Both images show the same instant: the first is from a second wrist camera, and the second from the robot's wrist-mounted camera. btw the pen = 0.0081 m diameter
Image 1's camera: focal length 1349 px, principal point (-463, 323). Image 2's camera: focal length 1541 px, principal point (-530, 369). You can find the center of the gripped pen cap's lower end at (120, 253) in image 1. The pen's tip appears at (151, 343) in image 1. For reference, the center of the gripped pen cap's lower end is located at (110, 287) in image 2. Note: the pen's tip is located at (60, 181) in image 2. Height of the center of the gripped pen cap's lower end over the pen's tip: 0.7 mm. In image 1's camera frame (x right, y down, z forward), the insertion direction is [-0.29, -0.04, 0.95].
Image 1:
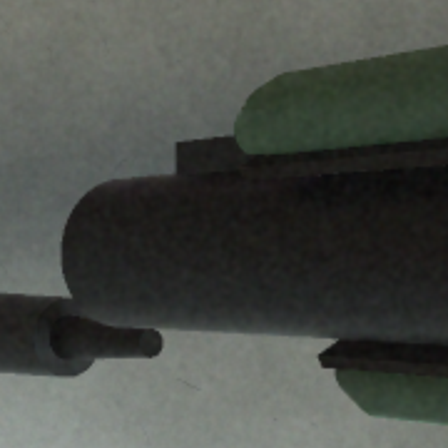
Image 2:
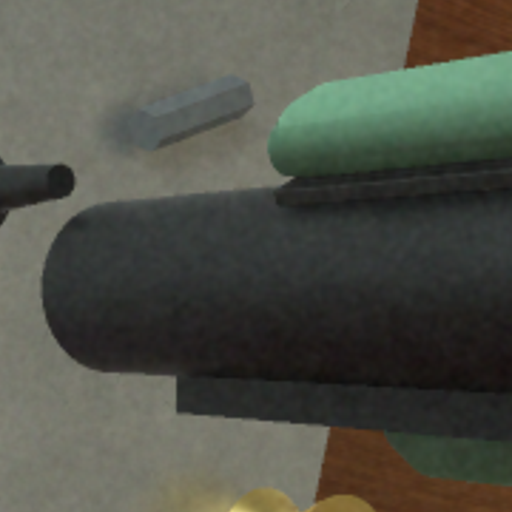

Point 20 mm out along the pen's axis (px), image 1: (361, 358)
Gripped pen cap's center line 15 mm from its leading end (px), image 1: (269, 250)
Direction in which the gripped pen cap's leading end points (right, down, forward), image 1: [-0.29, -0.04, 0.95]
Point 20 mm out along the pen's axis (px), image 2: (287, 153)
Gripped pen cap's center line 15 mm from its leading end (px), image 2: (278, 284)
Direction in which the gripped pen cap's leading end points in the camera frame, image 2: [-0.29, -0.04, 0.95]
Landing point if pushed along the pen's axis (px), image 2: (104, 287)
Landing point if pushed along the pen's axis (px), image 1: (114, 253)
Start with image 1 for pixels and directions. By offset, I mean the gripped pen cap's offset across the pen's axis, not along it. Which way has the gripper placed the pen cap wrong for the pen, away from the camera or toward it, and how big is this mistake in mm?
Toward the camera, 4.0 mm.
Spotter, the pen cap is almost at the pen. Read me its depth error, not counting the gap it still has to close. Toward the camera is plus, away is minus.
+4.0 mm
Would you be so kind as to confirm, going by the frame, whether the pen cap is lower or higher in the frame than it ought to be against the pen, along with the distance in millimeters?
Higher, 7.4 mm
